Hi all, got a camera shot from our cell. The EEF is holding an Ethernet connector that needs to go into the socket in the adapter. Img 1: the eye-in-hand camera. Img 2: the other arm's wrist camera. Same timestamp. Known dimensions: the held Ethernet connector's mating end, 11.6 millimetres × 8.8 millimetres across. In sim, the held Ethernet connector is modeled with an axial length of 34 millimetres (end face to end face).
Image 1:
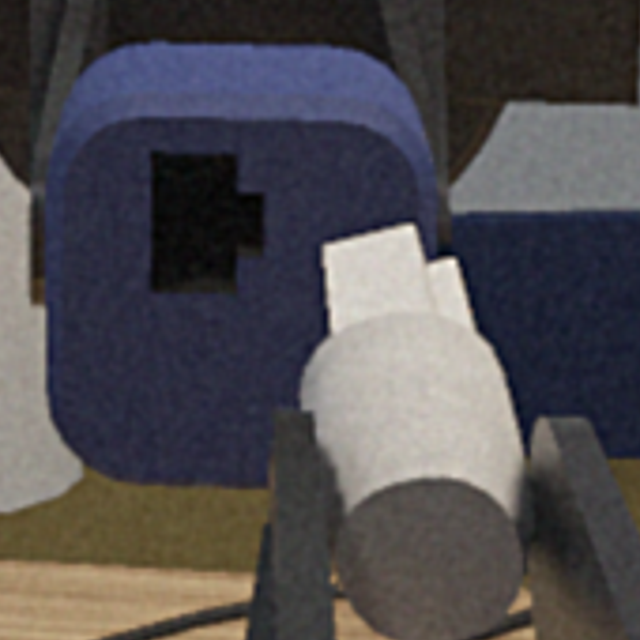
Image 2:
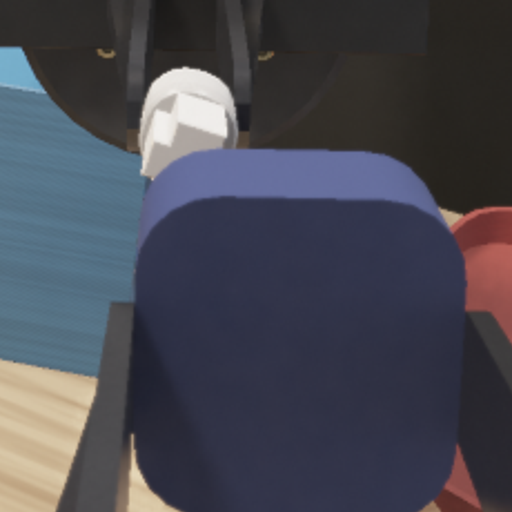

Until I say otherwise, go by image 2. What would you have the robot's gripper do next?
Swing the Ethernet connector's back end 2° nearer to the camera, pivoting on its tip. Roll it 17° clockwise, as seen from its back end. Shift the Ethernet connector 14.1 mm to the right and 3.5 mm further from the camera. Then push it straight in.

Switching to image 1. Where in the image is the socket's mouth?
(194, 223)

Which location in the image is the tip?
(388, 306)

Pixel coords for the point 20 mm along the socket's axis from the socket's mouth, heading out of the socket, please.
(189, 320)

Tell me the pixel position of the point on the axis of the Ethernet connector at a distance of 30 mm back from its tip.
(423, 524)

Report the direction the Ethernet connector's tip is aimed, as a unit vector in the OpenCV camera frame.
[0.06, -0.22, 0.97]

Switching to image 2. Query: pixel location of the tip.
(188, 170)

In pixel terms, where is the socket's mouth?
(320, 238)

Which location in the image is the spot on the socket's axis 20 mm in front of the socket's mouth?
(302, 176)

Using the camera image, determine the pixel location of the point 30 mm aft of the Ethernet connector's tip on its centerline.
(188, 110)

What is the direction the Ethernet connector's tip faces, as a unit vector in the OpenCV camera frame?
[-0.04, 0.14, -0.99]

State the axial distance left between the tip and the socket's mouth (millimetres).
18.8 mm

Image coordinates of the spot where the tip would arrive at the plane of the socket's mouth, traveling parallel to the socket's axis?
(189, 226)

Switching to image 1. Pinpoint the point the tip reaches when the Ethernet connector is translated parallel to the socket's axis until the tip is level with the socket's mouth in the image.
(371, 216)
